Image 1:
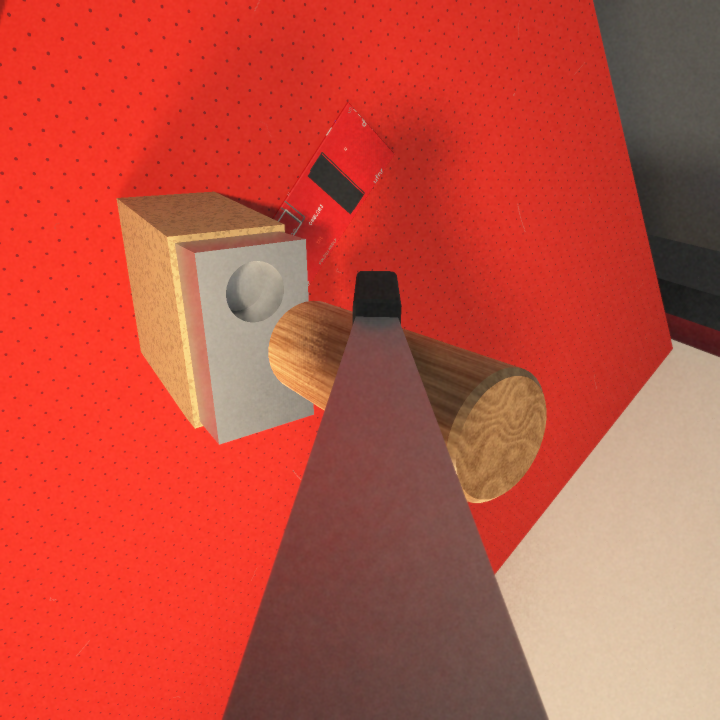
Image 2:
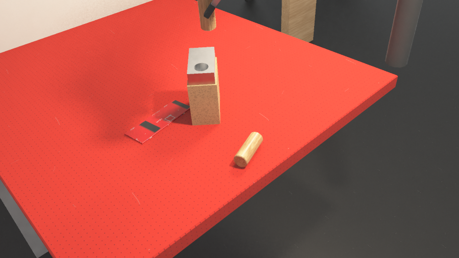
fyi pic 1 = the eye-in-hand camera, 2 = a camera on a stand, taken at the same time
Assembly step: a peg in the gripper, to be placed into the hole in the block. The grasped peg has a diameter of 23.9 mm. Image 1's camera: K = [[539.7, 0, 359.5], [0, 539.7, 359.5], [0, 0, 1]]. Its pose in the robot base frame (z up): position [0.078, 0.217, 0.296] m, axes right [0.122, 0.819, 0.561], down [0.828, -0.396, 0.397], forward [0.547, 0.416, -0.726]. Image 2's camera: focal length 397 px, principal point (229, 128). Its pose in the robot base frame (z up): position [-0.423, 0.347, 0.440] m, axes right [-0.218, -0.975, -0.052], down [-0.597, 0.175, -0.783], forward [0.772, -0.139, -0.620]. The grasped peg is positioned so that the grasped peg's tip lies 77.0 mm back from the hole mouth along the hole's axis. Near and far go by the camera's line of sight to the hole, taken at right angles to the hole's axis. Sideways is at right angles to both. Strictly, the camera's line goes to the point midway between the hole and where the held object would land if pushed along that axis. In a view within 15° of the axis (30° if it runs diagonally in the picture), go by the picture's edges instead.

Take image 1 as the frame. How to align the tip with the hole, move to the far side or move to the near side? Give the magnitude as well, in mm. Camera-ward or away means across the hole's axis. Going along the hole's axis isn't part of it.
19.2 mm to the far side

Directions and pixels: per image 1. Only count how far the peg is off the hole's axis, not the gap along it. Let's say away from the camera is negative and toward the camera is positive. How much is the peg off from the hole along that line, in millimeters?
+19.2 mm

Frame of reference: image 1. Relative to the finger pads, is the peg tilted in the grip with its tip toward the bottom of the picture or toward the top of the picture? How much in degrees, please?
5° down

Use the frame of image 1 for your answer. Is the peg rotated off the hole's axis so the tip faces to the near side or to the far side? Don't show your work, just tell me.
far side

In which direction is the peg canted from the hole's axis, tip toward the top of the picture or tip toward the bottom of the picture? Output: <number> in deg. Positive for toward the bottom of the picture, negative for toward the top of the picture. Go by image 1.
3

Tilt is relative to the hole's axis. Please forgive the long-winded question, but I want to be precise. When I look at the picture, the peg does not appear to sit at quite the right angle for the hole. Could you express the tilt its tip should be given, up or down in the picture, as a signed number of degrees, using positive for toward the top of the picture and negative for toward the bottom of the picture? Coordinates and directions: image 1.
+3°

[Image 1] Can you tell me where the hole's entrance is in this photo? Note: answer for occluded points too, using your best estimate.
(255, 292)

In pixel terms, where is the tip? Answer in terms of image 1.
(308, 345)

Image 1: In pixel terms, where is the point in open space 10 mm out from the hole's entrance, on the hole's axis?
(266, 298)

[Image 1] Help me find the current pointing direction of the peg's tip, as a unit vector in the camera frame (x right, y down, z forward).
[-0.57, -0.26, 0.78]

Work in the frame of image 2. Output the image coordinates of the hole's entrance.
(201, 67)

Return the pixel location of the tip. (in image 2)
(208, 27)

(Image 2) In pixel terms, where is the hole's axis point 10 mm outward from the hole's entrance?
(200, 62)

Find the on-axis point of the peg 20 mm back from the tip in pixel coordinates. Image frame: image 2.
(207, 15)

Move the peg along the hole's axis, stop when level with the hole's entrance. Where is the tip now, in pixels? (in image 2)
(212, 68)

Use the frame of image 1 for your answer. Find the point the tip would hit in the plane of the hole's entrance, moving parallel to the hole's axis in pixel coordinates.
(206, 283)

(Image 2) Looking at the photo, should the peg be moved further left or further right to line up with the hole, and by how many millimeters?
Further left, 18.6 mm

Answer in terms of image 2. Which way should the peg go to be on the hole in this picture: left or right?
left
